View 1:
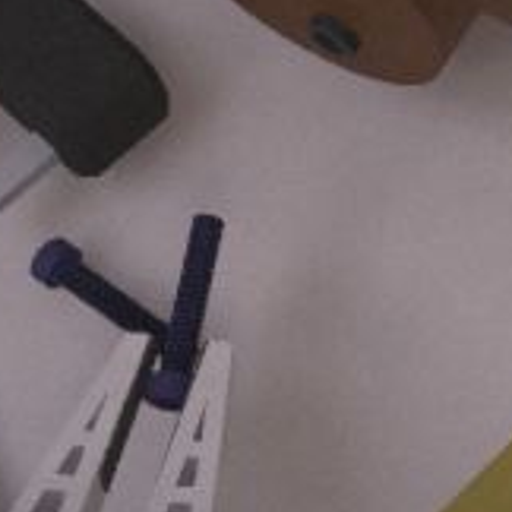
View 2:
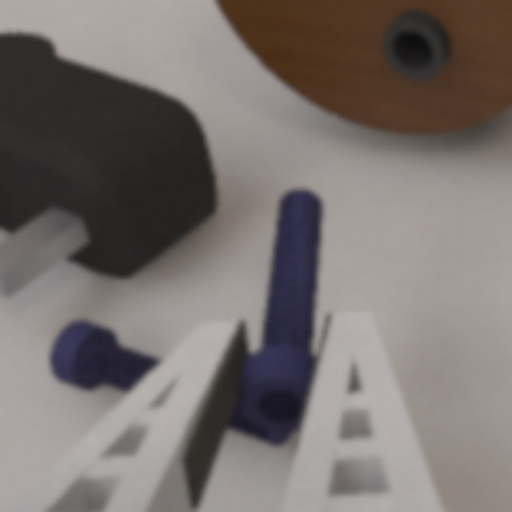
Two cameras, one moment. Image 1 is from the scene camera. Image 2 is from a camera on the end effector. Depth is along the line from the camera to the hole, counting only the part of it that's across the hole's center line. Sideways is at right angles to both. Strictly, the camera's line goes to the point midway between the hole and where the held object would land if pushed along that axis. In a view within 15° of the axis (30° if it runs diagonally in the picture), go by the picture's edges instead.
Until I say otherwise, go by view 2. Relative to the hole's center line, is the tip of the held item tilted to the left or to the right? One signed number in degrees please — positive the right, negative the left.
-18
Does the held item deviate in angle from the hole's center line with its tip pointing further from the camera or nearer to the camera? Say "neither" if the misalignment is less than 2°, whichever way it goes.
Further
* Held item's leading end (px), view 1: x=209, y=219
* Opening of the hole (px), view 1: x=328, y=43
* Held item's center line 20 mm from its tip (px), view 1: x=186, y=320
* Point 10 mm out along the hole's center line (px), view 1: x=299, y=84
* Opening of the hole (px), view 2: x=412, y=50
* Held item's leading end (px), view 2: x=301, y=205
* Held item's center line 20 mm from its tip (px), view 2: x=291, y=306
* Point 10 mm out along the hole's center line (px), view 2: x=388, y=82
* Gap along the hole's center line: 41.4 mm
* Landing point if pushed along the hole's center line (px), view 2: x=414, y=54
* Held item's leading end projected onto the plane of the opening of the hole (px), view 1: x=330, y=45
